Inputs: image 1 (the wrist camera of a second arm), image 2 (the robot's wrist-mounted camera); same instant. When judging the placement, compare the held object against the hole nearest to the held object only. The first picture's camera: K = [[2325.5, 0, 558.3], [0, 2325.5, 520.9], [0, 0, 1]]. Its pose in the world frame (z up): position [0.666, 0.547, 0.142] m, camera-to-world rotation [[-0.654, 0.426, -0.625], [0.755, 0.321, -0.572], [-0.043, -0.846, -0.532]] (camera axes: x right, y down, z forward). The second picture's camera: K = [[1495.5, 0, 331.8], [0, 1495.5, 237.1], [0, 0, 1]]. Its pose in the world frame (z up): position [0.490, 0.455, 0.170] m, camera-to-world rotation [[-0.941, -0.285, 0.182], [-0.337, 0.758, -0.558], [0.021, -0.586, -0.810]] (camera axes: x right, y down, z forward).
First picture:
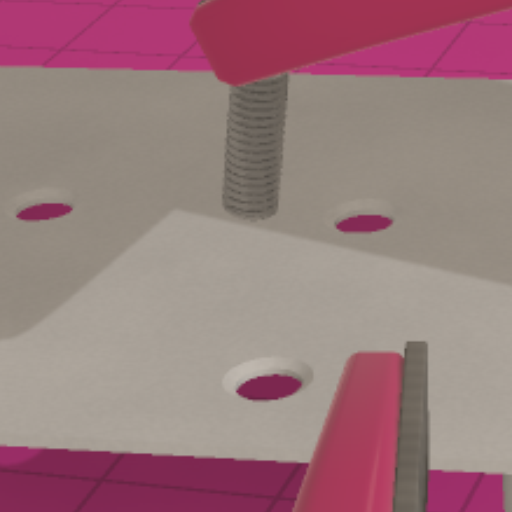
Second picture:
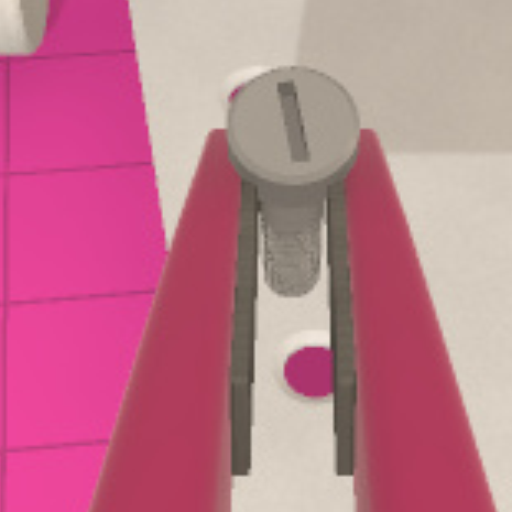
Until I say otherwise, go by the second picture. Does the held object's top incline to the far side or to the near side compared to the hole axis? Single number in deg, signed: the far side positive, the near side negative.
-11

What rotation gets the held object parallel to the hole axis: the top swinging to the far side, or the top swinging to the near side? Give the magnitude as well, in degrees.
11° to the far side

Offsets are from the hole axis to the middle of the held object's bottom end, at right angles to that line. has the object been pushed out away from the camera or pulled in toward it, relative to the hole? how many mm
pulled in toward the camera, 2.0 mm

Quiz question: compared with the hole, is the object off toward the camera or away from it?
Toward it
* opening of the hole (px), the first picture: (268, 378)
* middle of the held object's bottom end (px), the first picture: (249, 207)
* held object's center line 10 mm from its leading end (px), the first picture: (256, 121)
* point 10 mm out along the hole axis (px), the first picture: (258, 297)
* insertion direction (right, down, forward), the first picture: [0.04, 0.85, 0.53]
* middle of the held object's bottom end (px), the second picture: (291, 273)
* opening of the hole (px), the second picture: (315, 366)
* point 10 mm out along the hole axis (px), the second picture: (316, 320)
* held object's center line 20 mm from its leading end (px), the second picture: (292, 187)
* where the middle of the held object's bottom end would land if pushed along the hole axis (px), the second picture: (292, 380)
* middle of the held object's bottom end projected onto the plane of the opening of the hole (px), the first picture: (272, 392)
